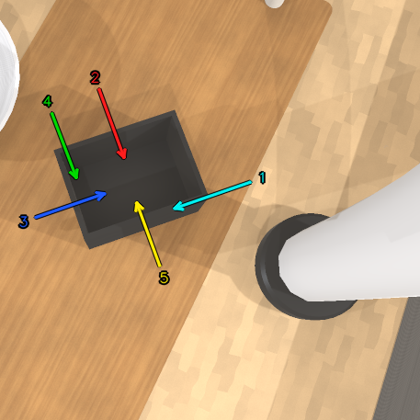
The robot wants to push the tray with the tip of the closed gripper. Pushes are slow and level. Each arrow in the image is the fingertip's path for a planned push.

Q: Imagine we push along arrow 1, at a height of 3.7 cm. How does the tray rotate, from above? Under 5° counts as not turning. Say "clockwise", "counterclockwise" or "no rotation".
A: clockwise
